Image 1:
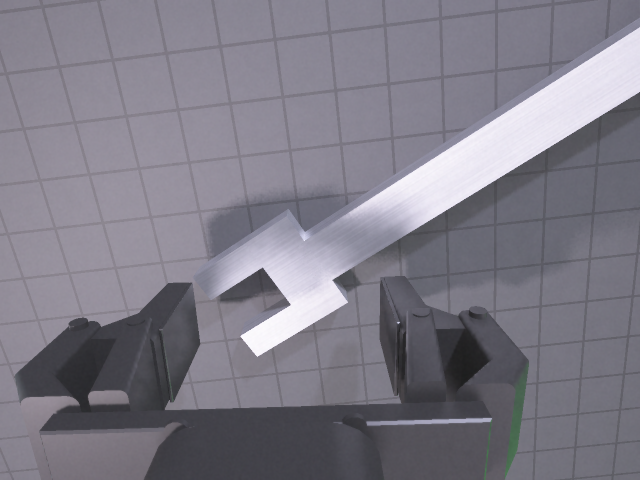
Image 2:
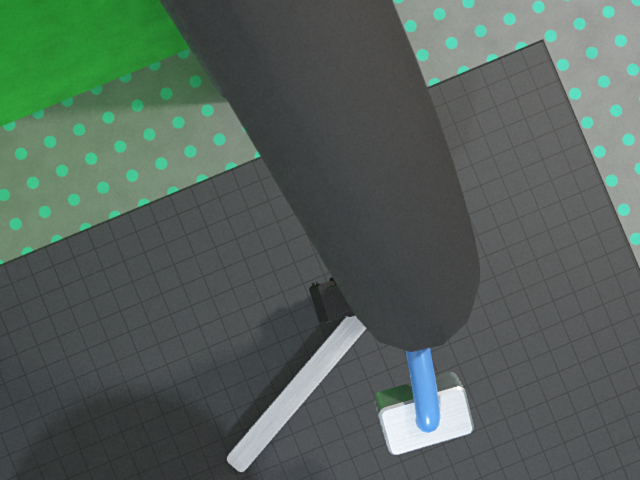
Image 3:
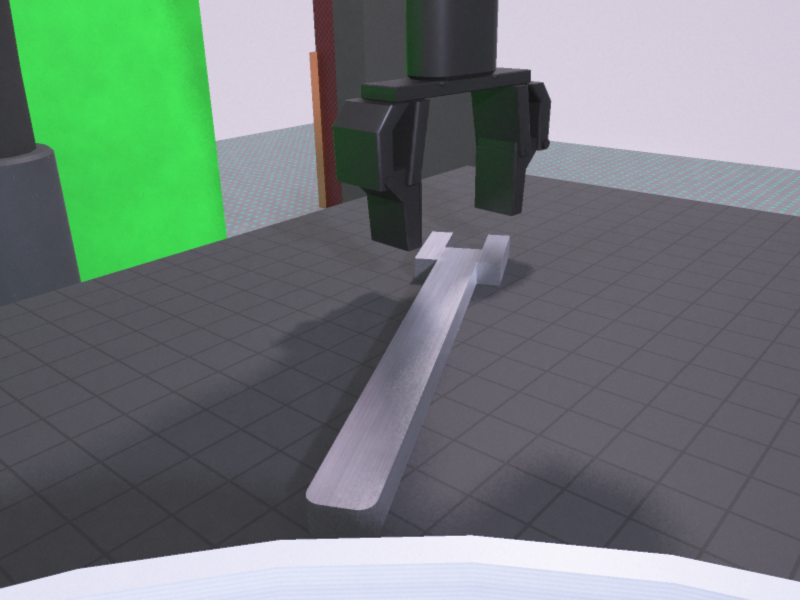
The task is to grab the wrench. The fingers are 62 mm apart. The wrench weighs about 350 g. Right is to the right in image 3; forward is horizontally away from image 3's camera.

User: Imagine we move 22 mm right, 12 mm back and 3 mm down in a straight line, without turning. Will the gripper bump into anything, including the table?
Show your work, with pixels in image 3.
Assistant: Path of the gripper's tip: (450, 225) to (500, 238)
Height above the table: 22 mm to 19 mm
Nothing is in the way.
Answer: No.
